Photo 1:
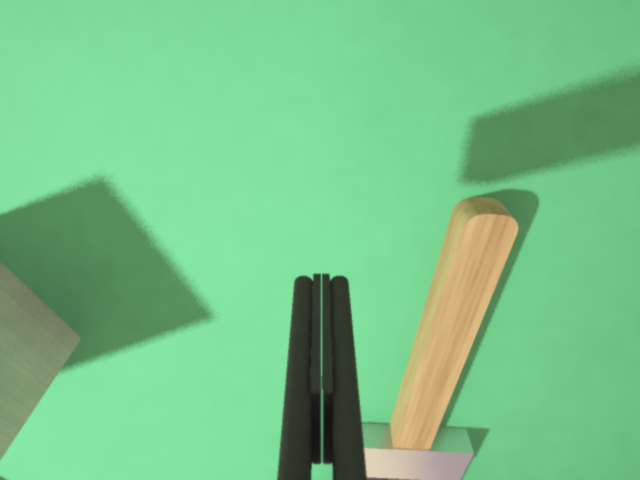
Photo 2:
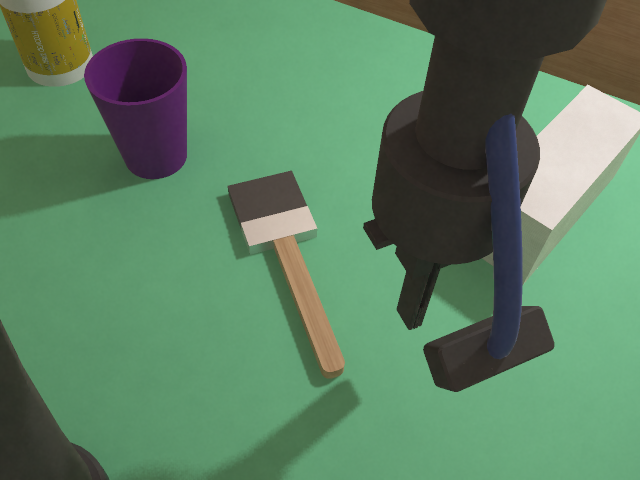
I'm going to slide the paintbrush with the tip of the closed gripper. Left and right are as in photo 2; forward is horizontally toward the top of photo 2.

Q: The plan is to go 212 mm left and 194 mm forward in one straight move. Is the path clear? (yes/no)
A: no
